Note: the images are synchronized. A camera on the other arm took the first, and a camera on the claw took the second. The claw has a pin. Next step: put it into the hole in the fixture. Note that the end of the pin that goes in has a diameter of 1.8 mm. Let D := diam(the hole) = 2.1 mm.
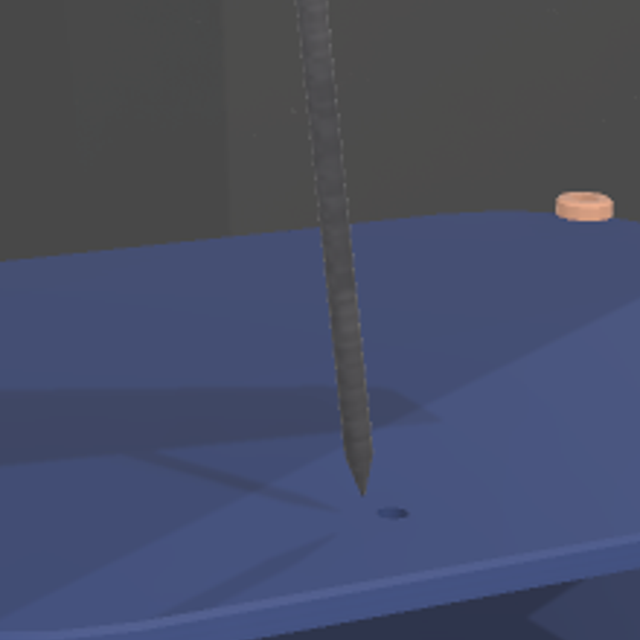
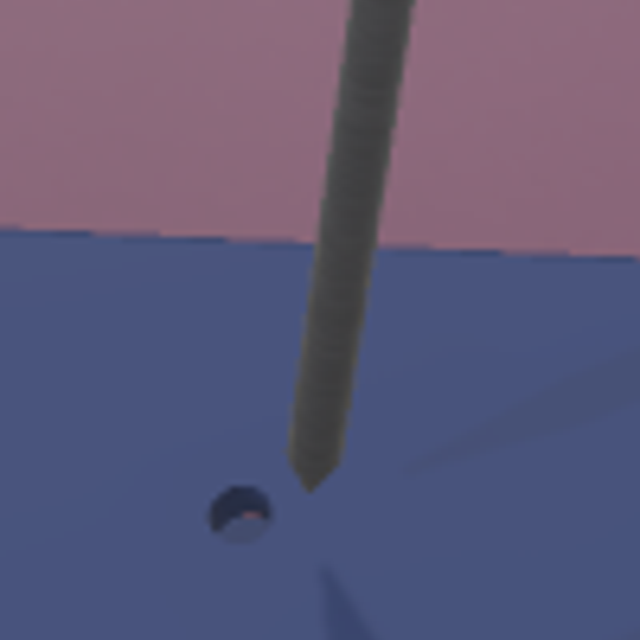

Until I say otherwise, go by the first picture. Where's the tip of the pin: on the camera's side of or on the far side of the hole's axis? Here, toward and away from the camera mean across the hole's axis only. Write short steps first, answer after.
The first picture: leading end at (363, 494), hole at (392, 513)
The second picture: leading end at (309, 489), hole at (241, 515)
Let g be the gap along the axis, d the offset away from the first picture's camera, and s the offset to the right in the first picture
s ≈ -1.9 mm
In the first picture it looks 1.1 mm out along the axis: 0.94 g + 0.33 d = 1.1
In the second picture it looks 0.3 mm out along the axis: 0.44 g - 0.6 d + 0.66 s = 0.3
Solving: g = 1.7 mm, d = -1.4 mm
Final answer: camera's side
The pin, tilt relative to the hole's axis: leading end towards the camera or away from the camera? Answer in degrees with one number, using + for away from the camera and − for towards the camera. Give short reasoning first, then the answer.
If it were straight, the pin would be seen about 71° from end-on
It's seen about 66° from end-on
Its tail end leans 71 - 66 = 5° towards the camera, so its leading end points away from the camera
Final answer: 5
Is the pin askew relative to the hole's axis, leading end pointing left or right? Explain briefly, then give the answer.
Leading end at (363, 494)
30 mm back along its center line: (315, 41)
If it were straight, that would be at (378, 30)
The difference has a component of 61.7 px left
At about 16.45 px/mm, that's 61.7 / 16.45 = 3.8 mm
Its tail end leans asin(3.8 / 30) = 7° that way, so its leading end points right
Final answer: right
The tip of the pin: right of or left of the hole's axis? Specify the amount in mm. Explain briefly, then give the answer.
Leading end at (363, 494), hole at (392, 513)
Gap along the axis ≈ 1.7 mm
Pushed straight in, it lands at (362, 519)
Its miss has a component of 29.9 px left
Scale that way ≈ 15.58 px/mm
Offset = 29.9 / 15.58 = 1.9 mm
Final answer: 1.9 mm left
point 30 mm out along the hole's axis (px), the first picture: (408, 54)
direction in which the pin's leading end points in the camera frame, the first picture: [0.08, 0.93, 0.34]
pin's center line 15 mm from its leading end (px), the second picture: (340, 278)
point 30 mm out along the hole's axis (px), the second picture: (142, 62)
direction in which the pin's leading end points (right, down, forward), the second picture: [-0.08, 0.43, 0.90]
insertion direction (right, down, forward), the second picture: [0.07, 0.44, 0.90]
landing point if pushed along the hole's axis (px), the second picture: (313, 512)
